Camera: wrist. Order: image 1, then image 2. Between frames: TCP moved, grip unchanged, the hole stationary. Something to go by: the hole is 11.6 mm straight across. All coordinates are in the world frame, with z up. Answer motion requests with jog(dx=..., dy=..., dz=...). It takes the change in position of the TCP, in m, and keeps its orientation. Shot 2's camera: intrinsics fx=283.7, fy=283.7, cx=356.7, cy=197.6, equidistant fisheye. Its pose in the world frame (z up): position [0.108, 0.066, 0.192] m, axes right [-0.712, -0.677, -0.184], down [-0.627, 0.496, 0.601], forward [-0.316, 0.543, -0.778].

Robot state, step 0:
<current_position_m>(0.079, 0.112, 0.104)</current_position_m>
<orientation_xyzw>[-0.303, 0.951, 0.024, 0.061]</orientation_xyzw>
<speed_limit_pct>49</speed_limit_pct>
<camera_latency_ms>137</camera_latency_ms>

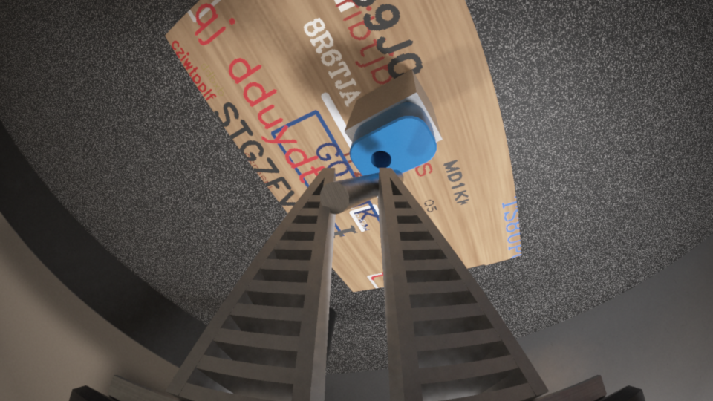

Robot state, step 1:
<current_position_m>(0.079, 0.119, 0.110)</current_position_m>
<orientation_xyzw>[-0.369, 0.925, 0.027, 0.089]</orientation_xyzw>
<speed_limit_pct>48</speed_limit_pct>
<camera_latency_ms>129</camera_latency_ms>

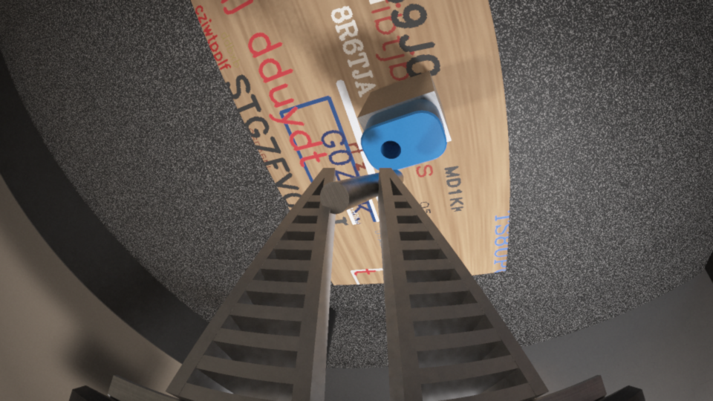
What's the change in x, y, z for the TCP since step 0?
(0.000, 0.007, 0.006)
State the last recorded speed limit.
48%
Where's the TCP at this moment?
(0.079, 0.119, 0.110)
